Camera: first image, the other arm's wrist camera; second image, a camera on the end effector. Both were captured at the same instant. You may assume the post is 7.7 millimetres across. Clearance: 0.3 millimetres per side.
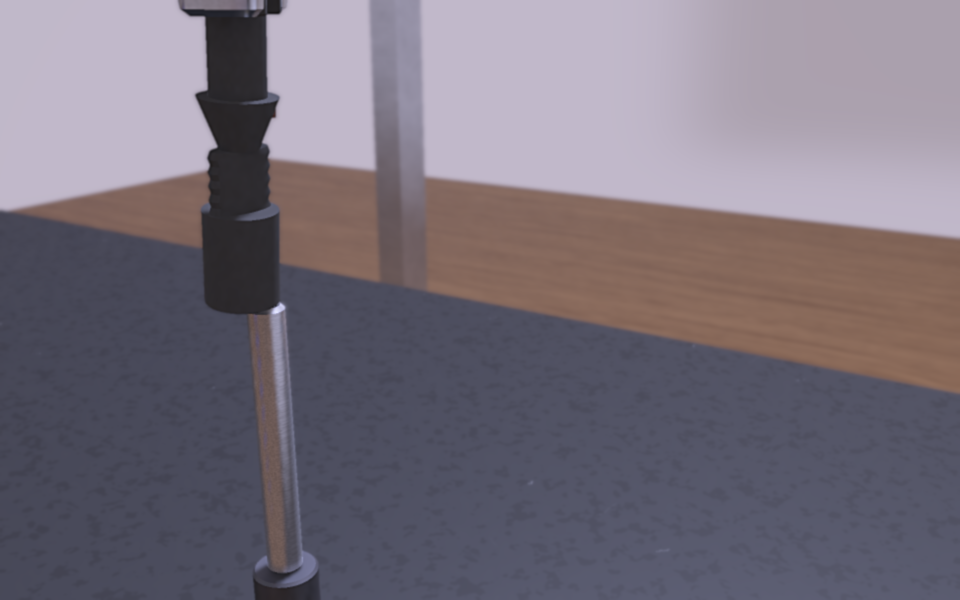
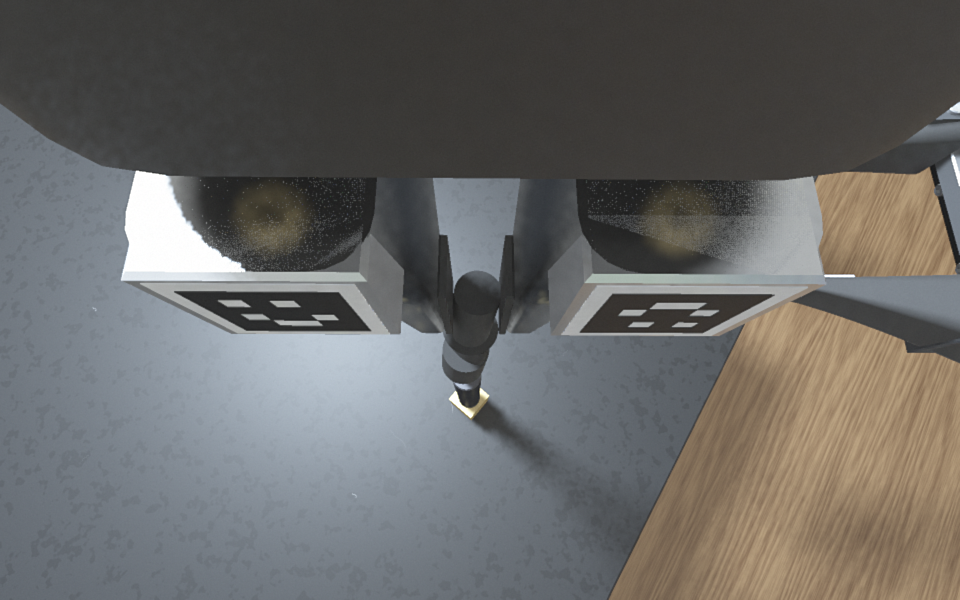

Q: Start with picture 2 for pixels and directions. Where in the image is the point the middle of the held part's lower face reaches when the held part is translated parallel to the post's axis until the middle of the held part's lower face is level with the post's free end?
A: (463, 363)
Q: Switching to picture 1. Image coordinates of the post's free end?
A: (265, 304)
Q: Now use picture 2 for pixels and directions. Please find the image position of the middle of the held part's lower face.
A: (463, 363)
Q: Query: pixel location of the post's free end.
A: (463, 351)
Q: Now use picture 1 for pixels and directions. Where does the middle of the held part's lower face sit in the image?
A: (242, 300)
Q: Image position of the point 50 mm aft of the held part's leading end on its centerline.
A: (236, 44)
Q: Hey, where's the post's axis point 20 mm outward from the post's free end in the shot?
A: (257, 206)
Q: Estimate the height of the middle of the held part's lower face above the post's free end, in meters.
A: 0.0009 m
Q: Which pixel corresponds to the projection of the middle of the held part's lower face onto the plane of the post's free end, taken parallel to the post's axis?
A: (243, 304)
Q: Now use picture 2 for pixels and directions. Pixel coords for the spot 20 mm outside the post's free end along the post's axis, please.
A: (462, 339)
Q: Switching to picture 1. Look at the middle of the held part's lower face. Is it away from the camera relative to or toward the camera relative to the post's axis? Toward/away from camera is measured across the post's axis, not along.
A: away
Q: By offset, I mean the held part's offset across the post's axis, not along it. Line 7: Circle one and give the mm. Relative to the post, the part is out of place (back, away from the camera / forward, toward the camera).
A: Back, away from the camera, 1.2 mm
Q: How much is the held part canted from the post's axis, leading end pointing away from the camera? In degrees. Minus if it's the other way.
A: 5
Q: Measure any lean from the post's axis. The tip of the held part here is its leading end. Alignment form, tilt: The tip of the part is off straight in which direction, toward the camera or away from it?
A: The tip is off straight by 5° away from the camera.
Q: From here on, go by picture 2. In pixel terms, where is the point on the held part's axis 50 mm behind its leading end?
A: (472, 317)
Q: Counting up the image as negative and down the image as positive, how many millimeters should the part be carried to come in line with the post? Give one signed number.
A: -4.5 mm
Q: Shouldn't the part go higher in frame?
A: Yes
